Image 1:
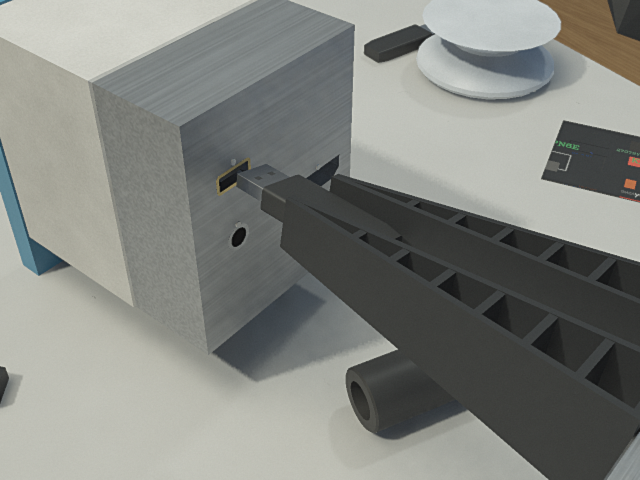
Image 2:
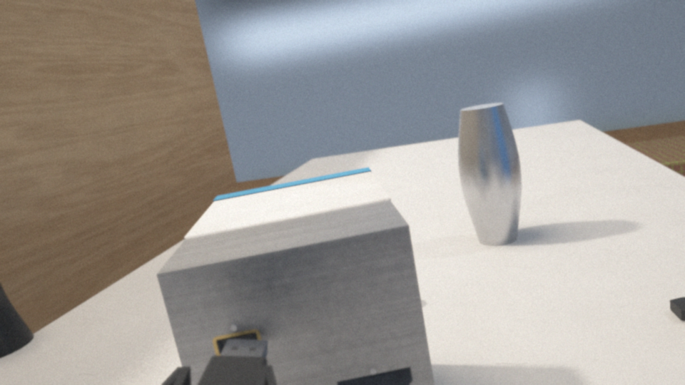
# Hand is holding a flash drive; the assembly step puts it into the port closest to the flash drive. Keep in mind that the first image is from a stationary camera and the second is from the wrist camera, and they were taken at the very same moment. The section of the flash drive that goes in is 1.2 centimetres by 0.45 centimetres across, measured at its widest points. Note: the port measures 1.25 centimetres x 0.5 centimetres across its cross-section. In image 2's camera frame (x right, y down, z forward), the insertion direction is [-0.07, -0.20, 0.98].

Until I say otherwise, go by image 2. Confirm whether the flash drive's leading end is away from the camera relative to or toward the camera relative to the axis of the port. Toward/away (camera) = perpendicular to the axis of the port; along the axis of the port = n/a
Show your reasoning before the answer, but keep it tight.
Image 2: tip at [247, 346], port at [237, 343]
Image 1: tip at [251, 174], port at [233, 176]
Let g be the gap along the axis, d the offset away from image 2's camera, and s the offset to the right in image 2
s ≈ 3.1 mm
In image 2 it looks 0.2 mm out along the axis: 0.48 g + 0.88 d - 0.02 s = 0.2
In image 1 it looks 4.3 mm out along the axis: 0.81 g + 0.21 d + 0.54 s = 4.3
Solving: g = 3.7 mm, d = -1.7 mm
Final answer: Toward

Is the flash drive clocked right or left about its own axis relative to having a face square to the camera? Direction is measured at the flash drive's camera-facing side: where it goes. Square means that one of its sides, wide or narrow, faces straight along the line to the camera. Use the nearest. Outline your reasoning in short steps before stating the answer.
Across its tip, its midline runs from [227, 345] to [267, 346]
Square to the camera, that would run from [228, 339] to [266, 352]
So it's rolled about 20° left
Final answer: Left

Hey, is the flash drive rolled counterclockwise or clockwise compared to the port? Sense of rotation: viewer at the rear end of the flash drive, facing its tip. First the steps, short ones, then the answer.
Across its tip, its midline runs from [227, 345] to [267, 346]
Matched to the port, that would run from [228, 349] to [267, 342]
So it's rolled about 12° clockwise
Final answer: Clockwise

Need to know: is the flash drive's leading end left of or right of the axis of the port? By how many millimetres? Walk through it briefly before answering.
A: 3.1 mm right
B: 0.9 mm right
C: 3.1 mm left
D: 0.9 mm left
Tip at [247, 346], port at [237, 343]
Gap along the axis ≈ 3.7 mm
Pushed straight in, it lands at [249, 340]
Its miss has a component of 10.3 px right
Scale that way ≈ 3.28 px/mm
Offset = 10.3 / 3.28 = 3.1 mm
Final answer: A
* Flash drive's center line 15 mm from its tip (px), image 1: [286, 195]
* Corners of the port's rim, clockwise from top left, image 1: [218, 179], [247, 160], [248, 173], [219, 193]
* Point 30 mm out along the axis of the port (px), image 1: [311, 216]
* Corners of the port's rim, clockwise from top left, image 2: [215, 339], [256, 331], [259, 346], [219, 354]
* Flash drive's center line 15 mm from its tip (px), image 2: [237, 373]
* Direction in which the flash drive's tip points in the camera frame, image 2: [0.01, -0.20, 0.98]
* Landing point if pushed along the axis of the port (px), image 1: [242, 170]
